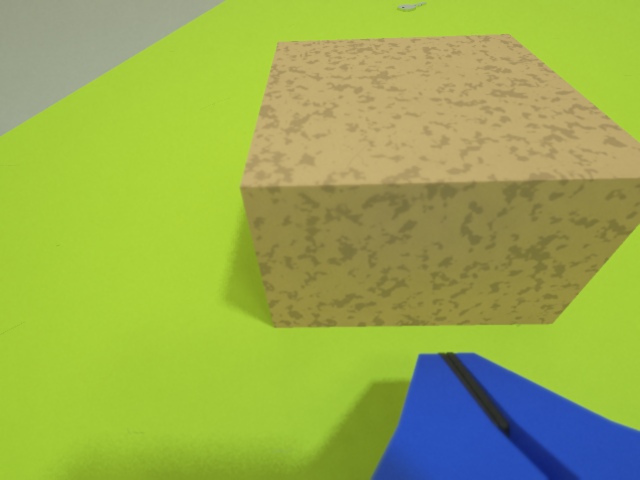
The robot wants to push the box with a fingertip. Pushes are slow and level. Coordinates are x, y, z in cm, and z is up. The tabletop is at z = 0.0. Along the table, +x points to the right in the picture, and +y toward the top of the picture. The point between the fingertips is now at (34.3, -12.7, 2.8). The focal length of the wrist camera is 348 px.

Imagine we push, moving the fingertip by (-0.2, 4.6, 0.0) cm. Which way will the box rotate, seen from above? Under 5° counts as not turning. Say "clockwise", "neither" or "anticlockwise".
neither

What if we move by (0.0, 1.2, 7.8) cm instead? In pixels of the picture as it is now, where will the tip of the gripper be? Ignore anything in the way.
(555, 9)

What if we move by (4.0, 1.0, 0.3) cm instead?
(583, 319)

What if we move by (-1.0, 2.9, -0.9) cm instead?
(388, 292)

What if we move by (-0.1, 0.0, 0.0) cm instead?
(442, 360)
